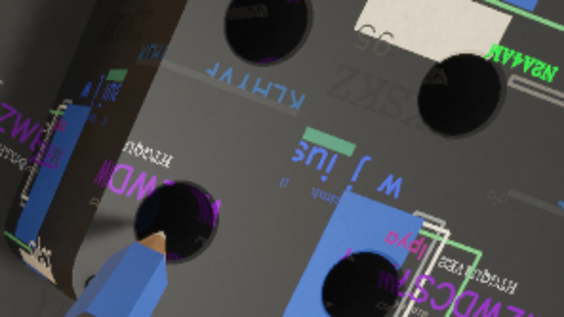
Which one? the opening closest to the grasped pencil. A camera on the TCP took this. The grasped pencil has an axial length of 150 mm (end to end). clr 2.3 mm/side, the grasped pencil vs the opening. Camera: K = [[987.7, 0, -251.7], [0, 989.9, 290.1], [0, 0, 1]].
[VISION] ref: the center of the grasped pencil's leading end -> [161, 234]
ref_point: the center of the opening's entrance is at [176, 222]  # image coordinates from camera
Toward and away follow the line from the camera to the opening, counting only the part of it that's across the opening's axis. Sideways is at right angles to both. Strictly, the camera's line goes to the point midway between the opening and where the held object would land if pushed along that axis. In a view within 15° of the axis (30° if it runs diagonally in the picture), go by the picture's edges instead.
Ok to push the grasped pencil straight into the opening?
Not yet. Tilt the grasped pencil's back end 17° toward the top of the picture and 26° further from the camera, pivoting on its leading end. Shift the grasped pencil 2.7 mm toward the top of the picture and 5.0 mm further from the camera. Then push it straight in.
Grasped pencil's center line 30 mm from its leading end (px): [126, 288]
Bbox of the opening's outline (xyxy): [136, 183, 215, 261]
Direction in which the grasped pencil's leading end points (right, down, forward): [0.51, -0.31, 0.81]
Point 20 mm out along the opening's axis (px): [227, 242]
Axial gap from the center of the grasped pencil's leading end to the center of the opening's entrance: 8.0 mm
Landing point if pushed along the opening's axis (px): [143, 226]
